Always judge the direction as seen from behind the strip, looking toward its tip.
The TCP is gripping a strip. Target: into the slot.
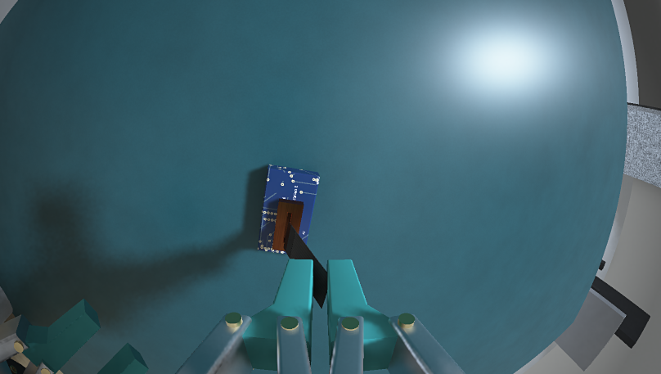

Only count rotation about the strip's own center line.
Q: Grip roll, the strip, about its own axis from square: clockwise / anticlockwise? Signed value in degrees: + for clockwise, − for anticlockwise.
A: +14
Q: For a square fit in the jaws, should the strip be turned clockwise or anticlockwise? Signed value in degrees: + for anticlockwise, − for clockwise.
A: +14
